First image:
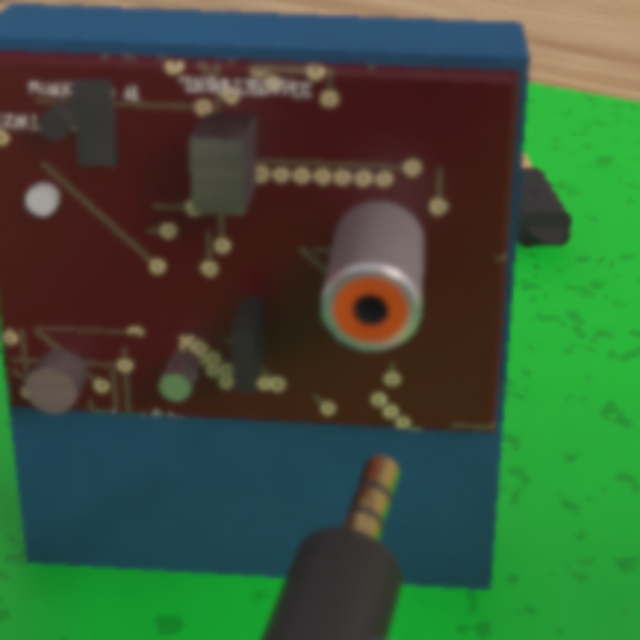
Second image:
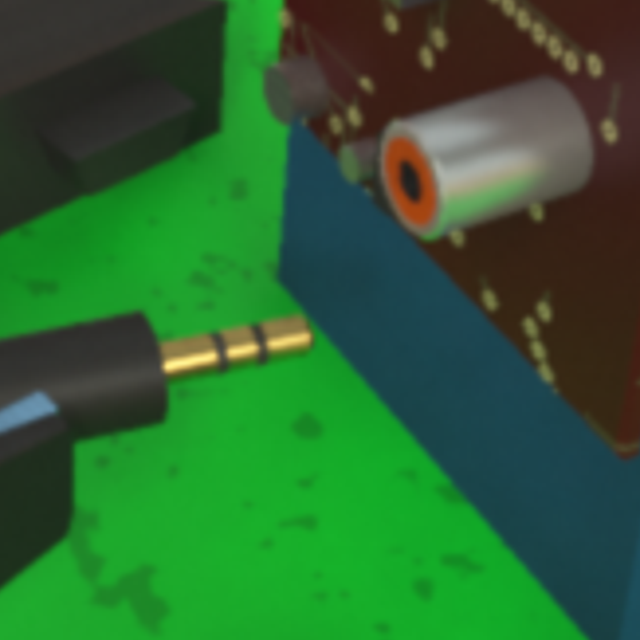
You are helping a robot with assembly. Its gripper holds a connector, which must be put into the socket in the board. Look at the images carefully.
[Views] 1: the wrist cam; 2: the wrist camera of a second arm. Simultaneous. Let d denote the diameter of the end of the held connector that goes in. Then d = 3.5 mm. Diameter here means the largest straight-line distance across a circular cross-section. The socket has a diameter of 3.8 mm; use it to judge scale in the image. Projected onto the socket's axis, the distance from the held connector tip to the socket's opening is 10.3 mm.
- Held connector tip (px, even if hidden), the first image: [382, 467]
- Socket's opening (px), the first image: [370, 310]
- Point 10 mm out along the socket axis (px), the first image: [363, 365]
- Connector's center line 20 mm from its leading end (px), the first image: [329, 626]
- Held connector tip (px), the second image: [308, 334]
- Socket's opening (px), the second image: [410, 181]
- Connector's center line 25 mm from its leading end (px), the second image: [19, 394]
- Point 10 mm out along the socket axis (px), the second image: [307, 214]
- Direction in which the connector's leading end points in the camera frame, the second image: [0.93, -0.16, 0.33]
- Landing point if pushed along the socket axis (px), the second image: [411, 298]
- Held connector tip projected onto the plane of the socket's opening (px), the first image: [388, 403]
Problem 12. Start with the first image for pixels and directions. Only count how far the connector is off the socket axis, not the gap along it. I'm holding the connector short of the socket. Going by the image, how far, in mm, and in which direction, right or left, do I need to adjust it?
2.8 mm, left
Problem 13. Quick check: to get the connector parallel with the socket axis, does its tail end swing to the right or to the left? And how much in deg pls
Right, 9 degrees
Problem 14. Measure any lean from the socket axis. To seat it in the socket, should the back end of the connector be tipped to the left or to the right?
right
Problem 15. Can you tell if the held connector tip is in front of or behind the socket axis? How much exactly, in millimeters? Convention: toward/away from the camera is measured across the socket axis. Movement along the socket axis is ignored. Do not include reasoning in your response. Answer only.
Behind, 11.1 mm
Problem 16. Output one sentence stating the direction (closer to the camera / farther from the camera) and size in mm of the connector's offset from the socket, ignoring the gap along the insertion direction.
The connector is 11.1 mm farther from the camera.
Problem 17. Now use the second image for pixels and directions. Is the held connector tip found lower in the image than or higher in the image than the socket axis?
Lower
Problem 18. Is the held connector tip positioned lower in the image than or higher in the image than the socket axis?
Lower
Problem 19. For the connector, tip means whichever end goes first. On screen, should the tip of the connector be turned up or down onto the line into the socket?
up
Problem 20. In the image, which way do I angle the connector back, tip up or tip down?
Tip up
